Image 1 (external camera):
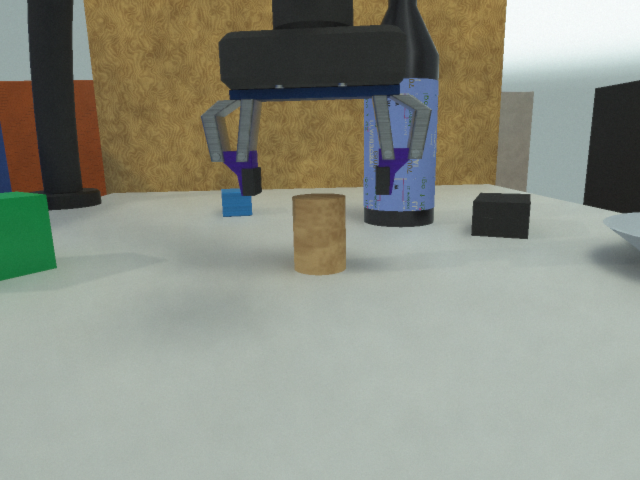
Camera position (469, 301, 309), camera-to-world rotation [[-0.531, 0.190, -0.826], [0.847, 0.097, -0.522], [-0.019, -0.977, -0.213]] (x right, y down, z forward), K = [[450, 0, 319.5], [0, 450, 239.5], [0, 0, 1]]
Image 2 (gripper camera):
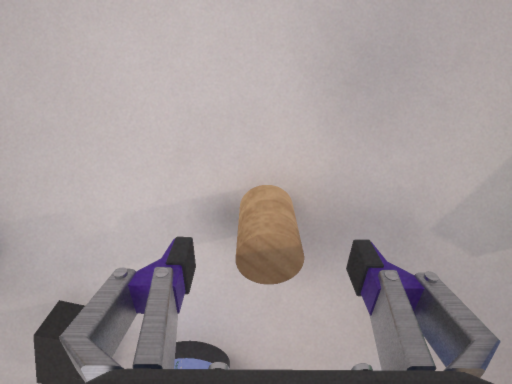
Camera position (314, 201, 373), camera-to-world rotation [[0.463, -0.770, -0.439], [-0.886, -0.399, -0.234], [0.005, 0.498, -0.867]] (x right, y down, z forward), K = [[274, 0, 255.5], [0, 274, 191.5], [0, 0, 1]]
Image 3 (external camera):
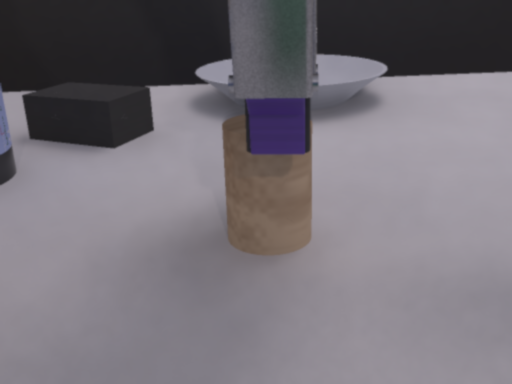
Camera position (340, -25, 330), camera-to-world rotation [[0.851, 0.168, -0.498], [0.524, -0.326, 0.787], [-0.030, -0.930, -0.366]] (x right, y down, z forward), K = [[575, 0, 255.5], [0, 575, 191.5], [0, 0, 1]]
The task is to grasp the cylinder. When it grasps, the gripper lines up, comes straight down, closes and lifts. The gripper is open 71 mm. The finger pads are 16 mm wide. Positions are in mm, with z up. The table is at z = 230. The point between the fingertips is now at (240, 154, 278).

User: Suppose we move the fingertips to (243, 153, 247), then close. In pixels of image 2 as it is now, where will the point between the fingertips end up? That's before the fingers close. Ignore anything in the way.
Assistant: (272, 212)

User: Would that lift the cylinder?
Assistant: Yes.
